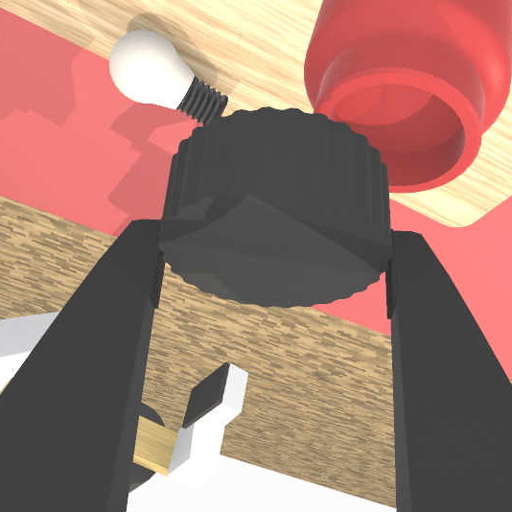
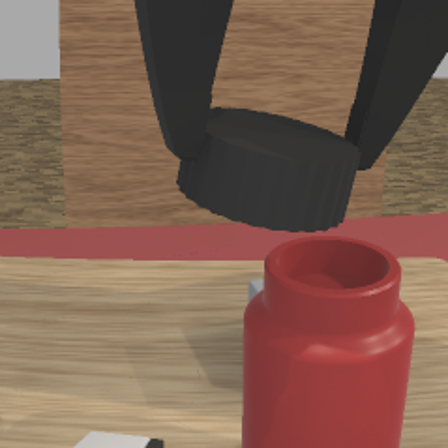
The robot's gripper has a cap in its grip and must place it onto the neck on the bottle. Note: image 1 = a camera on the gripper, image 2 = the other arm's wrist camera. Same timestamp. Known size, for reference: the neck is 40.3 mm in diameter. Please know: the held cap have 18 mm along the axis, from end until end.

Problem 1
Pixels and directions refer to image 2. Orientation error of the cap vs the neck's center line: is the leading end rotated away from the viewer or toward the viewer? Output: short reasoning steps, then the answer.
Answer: If it were straight, the cap would be seen about 69° from end-on
It's seen about 72° from end-on
Its rear end leans 72 - 69 = 3° away from the viewer, so its leading end points toward the viewer
Final answer: toward
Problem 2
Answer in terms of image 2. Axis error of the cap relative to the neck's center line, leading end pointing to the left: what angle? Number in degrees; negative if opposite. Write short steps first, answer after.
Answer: Leading end at [260, 197]
10 mm back along its center line: [268, 162]
If it were straight, that would be at [262, 162]
The difference has a component of 6.7 px to the right
At about 3.73 px/mm, that's 6.7 / 3.73 = 1.8 mm
Its rear end leans asin(1.8 / 10) = 10° that way, so its leading end points to the left
Final answer: 10
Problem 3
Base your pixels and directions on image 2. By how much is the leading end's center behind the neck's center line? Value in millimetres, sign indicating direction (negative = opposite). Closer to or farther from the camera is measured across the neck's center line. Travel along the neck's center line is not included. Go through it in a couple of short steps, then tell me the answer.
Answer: Image 2: leading end at [260, 197], neck at [333, 262]
Image 1: leading end at [279, 184], neck at [393, 139]
Let g be the gap along the axis, d the offset away from image 2's camera, and s the offset to the right in image 2
s ≈ -21.2 mm
In image 2 it looks 16.3 mm out along the axis: 0.9 g + 0.44 d + 0.02 s = 16.3
In image 1 it looks 13.0 mm out along the axis: 0.71 g - 0.59 d + 0.39 s = 13.0
Solving: g = 22.8 mm, d = -8.6 mm
Final answer: -8.6
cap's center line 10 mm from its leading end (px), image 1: [277, 223]
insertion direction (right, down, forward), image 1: [0.21, -0.83, 0.51]
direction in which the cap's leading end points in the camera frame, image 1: [0.03, -0.88, 0.48]
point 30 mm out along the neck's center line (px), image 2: [339, 166]
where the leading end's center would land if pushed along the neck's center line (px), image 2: [258, 272]
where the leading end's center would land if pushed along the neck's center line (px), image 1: [301, 111]
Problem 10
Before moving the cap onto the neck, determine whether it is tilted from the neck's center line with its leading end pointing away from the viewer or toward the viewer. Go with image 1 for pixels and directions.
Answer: toward
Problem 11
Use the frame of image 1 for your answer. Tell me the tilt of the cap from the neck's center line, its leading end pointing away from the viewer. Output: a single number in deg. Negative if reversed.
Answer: -2
